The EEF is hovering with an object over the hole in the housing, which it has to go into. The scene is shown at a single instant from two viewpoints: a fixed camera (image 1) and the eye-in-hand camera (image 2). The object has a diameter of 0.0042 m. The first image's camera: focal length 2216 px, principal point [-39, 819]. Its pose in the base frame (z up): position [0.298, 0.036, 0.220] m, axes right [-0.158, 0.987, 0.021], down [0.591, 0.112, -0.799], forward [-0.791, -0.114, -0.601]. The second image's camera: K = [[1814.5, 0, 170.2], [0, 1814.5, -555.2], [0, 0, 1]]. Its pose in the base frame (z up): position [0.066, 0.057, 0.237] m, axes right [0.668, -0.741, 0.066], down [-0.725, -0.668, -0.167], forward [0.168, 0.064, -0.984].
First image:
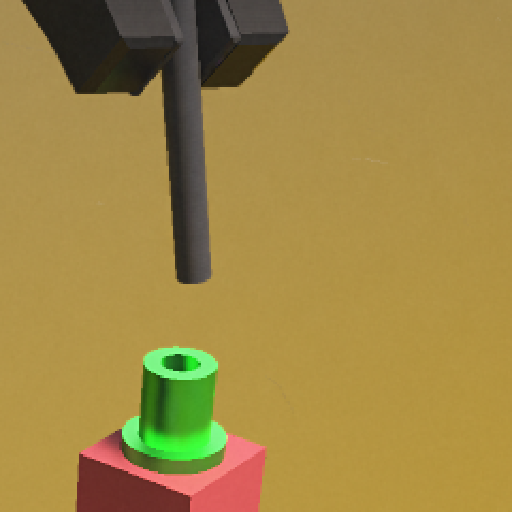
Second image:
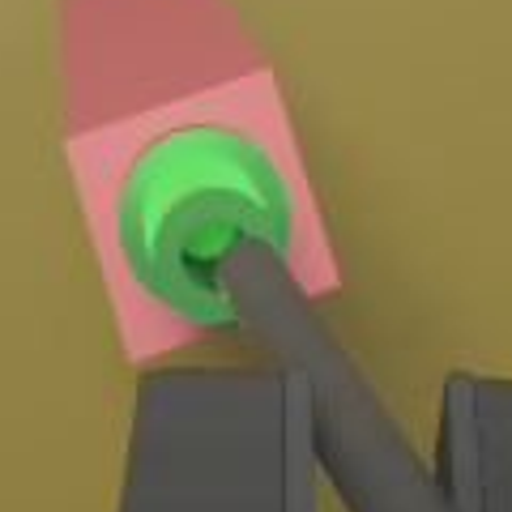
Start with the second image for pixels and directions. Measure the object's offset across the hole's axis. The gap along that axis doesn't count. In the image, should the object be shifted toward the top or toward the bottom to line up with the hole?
Toward the bottom
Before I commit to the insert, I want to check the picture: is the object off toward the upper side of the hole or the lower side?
It's off toward the upper side in the picture.
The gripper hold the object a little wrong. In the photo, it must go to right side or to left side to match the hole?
Left side
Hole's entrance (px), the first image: [180, 363]
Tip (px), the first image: [194, 276]
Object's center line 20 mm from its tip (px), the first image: [182, 107]
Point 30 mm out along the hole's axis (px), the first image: [201, 117]
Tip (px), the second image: [247, 269]
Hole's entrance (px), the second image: [215, 254]
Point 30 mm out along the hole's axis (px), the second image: [266, 407]
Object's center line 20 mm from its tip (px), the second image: [334, 406]
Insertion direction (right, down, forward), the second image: [-0.07, 0.17, 0.98]
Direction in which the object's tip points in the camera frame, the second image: [-0.19, 0.09, 0.98]
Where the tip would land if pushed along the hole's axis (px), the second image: [228, 220]
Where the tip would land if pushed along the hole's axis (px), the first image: [185, 371]
